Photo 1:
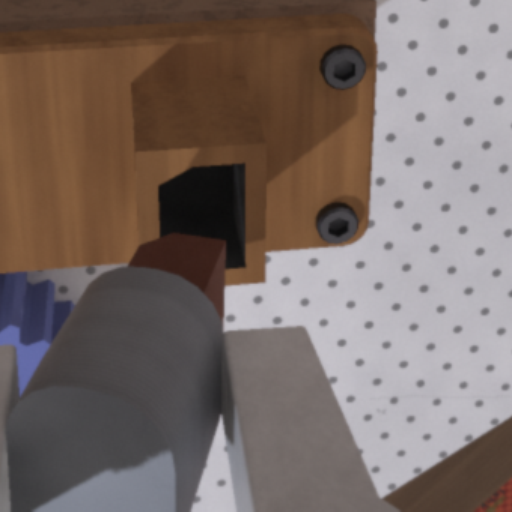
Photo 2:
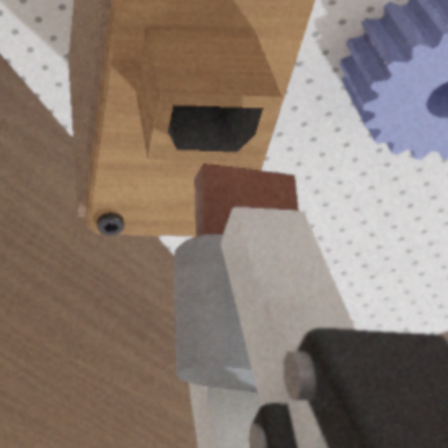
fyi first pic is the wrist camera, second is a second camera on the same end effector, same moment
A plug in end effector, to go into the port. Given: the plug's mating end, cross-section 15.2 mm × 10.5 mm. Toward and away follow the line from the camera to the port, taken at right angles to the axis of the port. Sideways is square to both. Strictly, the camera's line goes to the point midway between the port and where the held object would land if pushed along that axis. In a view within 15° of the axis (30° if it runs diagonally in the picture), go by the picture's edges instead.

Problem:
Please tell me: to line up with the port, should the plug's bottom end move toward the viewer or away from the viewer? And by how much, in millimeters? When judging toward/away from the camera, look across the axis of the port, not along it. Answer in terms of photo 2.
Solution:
4.5 mm toward
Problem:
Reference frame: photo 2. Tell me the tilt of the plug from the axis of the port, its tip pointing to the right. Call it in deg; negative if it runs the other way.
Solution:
+12
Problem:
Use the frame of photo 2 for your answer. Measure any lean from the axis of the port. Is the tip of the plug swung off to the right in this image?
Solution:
Yes.
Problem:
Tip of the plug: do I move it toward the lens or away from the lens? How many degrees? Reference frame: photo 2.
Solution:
Away from the lens, 16°
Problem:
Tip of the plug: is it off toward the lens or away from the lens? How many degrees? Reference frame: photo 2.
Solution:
Toward the lens, 16°
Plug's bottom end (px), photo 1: (182, 289)
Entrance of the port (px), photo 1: (202, 219)
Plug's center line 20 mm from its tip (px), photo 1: (129, 404)
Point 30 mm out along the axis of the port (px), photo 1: (233, 400)
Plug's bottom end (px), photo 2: (240, 180)
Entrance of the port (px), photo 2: (212, 129)
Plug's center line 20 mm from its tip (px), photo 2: (247, 301)
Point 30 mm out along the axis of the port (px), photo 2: (254, 275)
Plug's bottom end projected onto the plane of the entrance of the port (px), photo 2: (228, 143)
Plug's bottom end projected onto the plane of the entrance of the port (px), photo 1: (176, 245)
